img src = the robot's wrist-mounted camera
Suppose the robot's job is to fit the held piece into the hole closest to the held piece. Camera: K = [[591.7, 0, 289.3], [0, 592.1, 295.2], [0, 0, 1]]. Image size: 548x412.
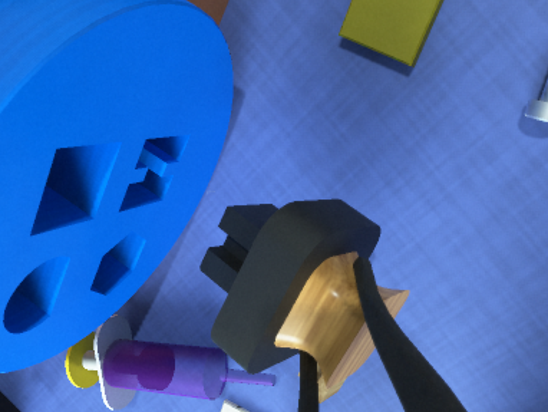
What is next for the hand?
Swing the held piece's back end 4 degrees toward the top of the picture and 11 degrees further from the camera, pivoting on its tip. Shift the held piece 2.2 mm toward the top of the picture. Then slide it straight in.
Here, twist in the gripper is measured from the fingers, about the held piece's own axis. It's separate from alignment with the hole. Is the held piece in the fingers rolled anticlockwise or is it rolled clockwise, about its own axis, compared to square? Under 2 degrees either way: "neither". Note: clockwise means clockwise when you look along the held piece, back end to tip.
neither
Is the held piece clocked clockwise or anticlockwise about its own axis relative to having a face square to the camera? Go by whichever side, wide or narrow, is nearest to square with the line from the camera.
Anticlockwise
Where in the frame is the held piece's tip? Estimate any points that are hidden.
(234, 234)
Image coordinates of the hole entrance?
(155, 172)
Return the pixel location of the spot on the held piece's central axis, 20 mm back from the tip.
(286, 274)
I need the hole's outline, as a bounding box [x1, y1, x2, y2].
[121, 134, 187, 210]
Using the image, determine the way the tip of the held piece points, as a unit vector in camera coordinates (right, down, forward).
[-0.74, -0.58, 0.34]
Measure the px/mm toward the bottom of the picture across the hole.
3.4
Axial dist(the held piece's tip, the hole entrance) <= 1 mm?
No
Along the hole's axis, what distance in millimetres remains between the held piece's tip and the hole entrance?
30.0 mm
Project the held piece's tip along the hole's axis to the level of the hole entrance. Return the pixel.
(152, 179)
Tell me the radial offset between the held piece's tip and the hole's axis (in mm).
2.3
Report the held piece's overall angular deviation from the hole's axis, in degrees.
12
